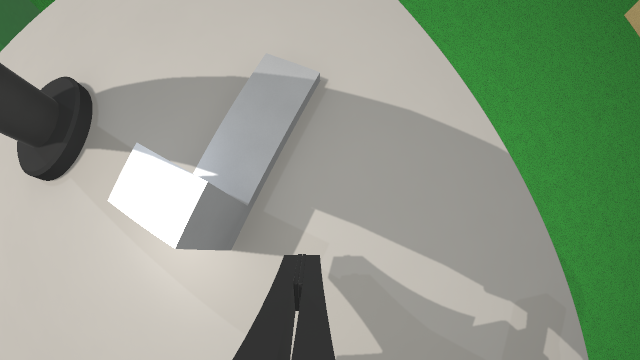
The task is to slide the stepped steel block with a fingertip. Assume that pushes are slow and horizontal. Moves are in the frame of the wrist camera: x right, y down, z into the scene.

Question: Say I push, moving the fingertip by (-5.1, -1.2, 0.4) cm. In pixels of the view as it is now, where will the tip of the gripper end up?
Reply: (196, 236)

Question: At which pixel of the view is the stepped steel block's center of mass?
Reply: (214, 174)

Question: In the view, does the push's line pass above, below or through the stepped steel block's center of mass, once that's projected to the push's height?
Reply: Below it

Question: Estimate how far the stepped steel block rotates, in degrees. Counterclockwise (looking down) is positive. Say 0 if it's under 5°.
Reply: -15

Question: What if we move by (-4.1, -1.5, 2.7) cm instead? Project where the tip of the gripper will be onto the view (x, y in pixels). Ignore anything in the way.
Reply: (229, 223)

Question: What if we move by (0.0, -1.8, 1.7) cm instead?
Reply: (304, 221)
